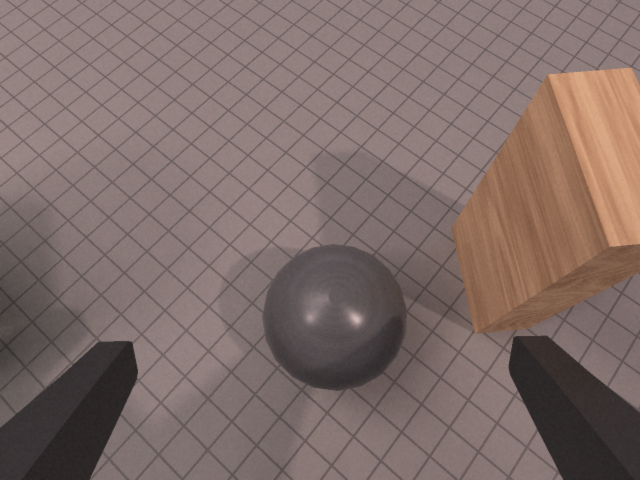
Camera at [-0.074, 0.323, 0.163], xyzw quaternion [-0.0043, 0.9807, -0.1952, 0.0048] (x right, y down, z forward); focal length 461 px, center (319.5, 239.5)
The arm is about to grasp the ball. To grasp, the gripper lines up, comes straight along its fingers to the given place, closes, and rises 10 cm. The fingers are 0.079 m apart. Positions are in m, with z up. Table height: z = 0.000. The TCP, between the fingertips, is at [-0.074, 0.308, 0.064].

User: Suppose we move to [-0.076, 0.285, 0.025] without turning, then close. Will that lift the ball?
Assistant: Yes.

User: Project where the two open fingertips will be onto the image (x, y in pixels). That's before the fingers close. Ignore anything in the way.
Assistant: [204, 301] and [460, 298]

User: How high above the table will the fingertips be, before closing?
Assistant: 0.025 m

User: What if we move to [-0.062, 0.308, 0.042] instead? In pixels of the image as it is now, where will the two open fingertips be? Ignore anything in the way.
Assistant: [124, 369] and [433, 365]

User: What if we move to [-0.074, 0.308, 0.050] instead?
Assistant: [158, 365] and [487, 361]

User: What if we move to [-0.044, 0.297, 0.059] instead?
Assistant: [22, 313] and [365, 308]

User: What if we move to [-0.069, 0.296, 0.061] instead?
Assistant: [127, 308] and [475, 303]

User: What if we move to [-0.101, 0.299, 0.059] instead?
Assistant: [269, 320] and [618, 315]
